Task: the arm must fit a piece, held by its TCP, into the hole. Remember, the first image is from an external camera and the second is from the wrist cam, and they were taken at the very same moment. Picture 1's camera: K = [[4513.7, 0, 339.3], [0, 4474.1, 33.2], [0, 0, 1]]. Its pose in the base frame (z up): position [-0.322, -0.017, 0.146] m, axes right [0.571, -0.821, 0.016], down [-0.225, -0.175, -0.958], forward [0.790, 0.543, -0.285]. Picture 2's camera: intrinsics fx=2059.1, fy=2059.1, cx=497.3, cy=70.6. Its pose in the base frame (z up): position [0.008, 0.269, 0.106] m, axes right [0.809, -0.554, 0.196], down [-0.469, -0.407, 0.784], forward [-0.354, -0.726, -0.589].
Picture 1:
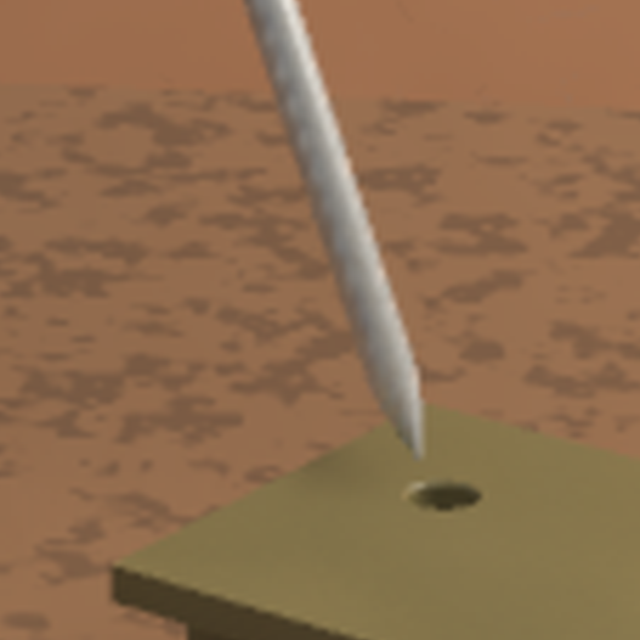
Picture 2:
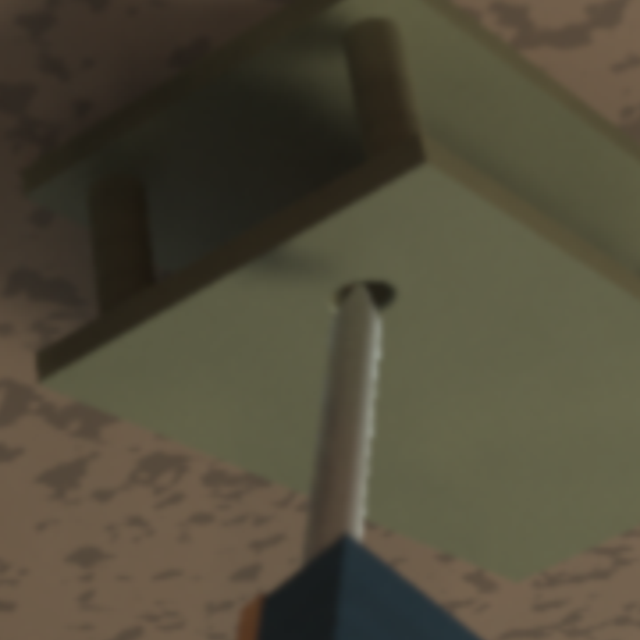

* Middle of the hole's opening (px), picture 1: (442,495)
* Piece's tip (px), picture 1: (419,458)
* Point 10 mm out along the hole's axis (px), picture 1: (445,366)
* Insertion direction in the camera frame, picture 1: [-0.02, 0.96, 0.28]
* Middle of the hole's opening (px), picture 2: (362,299)
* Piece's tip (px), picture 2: (360,285)
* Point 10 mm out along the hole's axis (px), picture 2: (383,409)
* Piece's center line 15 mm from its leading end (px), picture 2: (347,399)
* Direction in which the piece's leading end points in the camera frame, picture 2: [0.00, -0.45, 0.89]
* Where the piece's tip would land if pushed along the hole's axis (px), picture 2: (357,271)
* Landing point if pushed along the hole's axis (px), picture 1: (418,474)
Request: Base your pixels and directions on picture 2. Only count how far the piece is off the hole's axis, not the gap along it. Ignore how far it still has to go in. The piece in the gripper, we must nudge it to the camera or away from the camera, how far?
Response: Away from the camera, 4.2 mm.
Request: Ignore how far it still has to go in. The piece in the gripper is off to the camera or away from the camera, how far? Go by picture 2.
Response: To the camera, 4.2 mm.
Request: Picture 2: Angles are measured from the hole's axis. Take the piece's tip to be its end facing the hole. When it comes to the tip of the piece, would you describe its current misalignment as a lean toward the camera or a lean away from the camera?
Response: Away
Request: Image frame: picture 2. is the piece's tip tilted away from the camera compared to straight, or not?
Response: yes
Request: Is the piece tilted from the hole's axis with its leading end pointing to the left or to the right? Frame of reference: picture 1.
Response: Right
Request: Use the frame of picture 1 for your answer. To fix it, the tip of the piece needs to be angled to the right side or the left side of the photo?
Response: It needs to be angled to the left side.
